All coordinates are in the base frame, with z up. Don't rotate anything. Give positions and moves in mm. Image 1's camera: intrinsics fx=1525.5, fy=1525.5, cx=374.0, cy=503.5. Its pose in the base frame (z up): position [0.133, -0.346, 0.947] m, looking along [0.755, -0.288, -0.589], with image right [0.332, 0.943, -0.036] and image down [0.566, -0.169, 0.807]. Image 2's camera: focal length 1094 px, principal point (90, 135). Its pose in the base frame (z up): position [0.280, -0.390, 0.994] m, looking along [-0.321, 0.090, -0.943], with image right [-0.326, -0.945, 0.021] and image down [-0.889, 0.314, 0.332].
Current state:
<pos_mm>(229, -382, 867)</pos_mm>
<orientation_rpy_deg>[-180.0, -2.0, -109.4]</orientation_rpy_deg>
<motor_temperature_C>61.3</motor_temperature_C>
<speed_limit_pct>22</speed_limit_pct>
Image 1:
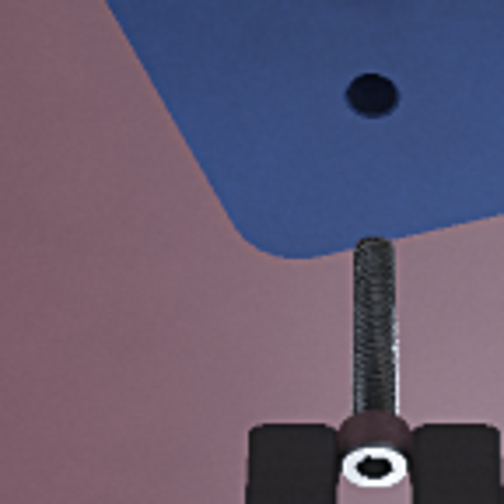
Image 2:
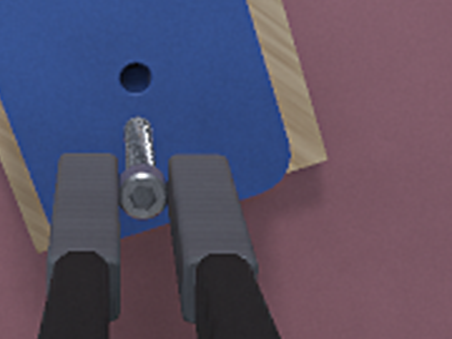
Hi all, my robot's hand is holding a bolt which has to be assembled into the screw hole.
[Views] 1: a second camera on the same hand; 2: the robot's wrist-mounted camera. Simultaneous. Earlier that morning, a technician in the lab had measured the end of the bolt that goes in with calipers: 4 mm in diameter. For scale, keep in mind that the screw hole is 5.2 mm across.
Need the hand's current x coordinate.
229 mm

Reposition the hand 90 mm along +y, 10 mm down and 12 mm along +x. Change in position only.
(12, 90, -10)

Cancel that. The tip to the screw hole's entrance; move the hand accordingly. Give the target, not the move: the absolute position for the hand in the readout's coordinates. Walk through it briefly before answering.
Now at (229, -382, 867)
Move by (0, -1, -23)
x: 229 + 0 = 229
y: -382 - 1 = -383
z: 867 - 23 = 844
Answer: (229, -383, 844)
